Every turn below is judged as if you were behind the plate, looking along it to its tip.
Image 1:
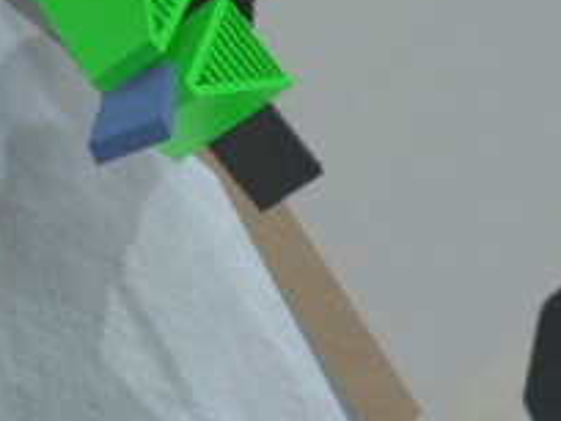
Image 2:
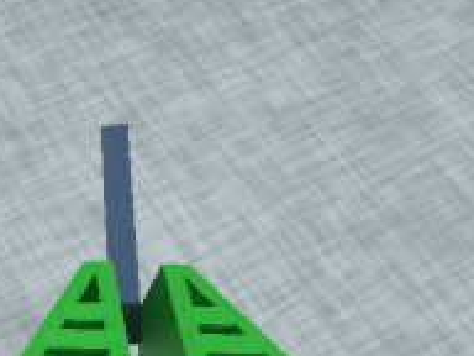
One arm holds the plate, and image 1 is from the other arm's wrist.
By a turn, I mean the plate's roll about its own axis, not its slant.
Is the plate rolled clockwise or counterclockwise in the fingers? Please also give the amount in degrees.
counterclockwise, 15.1 degrees
